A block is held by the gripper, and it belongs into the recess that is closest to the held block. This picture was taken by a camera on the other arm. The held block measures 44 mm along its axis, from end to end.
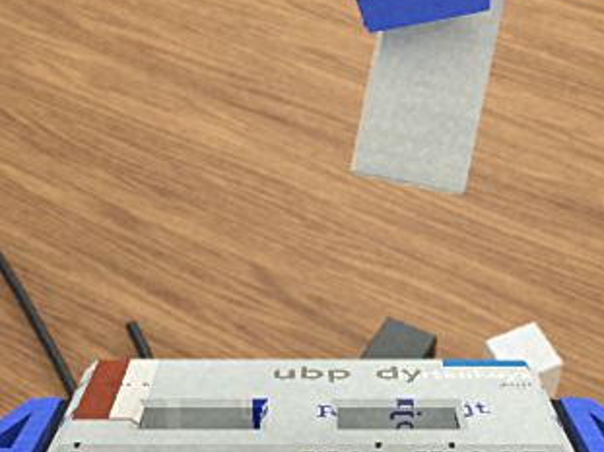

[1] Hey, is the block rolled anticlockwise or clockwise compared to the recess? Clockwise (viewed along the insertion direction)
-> Anticlockwise

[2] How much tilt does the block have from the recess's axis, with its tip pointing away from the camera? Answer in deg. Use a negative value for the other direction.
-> -16

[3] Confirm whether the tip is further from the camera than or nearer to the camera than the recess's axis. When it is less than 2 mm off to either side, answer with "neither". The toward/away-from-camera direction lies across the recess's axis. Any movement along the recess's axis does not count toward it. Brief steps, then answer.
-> Tip at (405, 184), recess at (397, 413)
Gap along the axis ≈ 29.4 mm
Pushed straight in, it lands at (398, 391)
Its miss has a component of 22.8 px further from the camera
Scale that way ≈ 3.09 px/mm
Offset = 22.8 / 3.09 = 7.4 mm
So: Further
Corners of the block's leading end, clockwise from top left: (349, 173), (355, 172), (463, 194), (453, 194)
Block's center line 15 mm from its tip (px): (429, 66)
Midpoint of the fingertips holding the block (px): (422, 19)
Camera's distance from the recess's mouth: 14.8 cm
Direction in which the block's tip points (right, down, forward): [-0.19, 0.97, 0.13]
